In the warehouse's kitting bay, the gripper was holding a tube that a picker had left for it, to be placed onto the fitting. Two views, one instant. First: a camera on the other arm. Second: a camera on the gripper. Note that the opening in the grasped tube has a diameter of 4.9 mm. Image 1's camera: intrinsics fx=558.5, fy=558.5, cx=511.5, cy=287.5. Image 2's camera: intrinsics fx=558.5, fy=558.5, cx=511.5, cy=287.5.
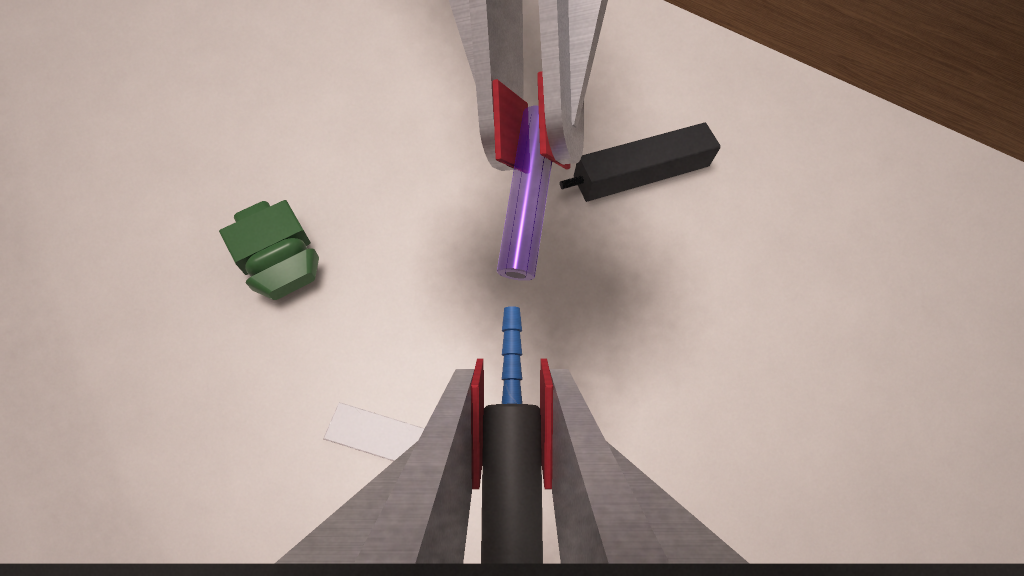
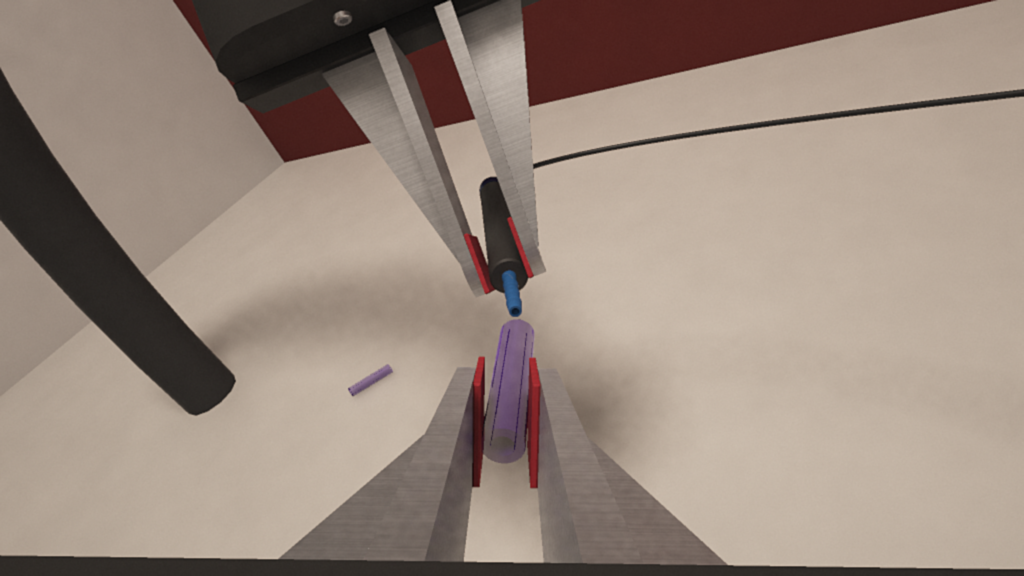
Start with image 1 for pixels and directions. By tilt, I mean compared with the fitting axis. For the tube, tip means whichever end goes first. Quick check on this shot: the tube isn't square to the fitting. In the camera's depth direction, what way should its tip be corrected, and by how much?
Toward the camera, 3.1°

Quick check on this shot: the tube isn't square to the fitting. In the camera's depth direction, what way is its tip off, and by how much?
Away from the camera, 3.1°

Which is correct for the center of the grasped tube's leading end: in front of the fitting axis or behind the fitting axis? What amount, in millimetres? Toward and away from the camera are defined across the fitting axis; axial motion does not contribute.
2 mm behind

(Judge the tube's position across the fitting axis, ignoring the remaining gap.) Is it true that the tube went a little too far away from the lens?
Yes
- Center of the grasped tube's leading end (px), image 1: (515, 275)
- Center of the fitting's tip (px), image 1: (512, 308)
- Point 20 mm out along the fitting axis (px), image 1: (512, 225)
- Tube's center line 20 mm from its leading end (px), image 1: (528, 195)
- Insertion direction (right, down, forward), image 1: [0.00, 0.95, -0.30]
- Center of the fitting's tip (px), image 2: (515, 311)
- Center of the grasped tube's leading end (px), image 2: (517, 333)
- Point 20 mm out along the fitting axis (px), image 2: (523, 352)
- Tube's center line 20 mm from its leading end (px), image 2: (511, 379)
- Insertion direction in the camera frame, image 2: [-0.08, -0.45, 0.89]
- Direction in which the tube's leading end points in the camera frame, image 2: [0.08, -0.45, 0.89]
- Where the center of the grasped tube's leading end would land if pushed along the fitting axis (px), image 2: (514, 317)
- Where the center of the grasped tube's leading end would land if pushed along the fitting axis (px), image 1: (515, 310)

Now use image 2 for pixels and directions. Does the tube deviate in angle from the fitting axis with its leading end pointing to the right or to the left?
Right
